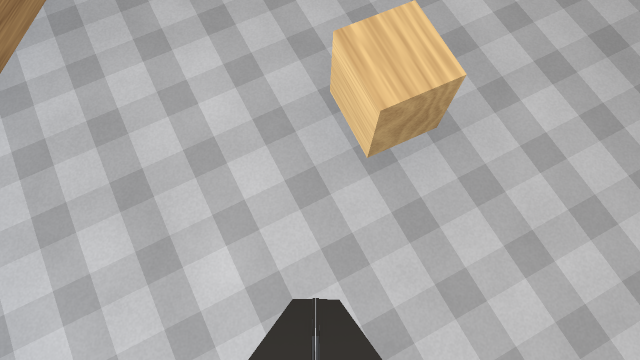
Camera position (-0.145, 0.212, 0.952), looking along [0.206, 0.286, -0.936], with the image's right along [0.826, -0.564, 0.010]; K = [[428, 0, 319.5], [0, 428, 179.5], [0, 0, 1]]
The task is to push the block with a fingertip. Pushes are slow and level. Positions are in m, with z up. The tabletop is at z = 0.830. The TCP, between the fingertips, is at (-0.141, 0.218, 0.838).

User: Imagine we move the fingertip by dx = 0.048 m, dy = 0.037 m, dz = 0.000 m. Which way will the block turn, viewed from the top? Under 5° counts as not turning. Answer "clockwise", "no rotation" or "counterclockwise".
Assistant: no rotation
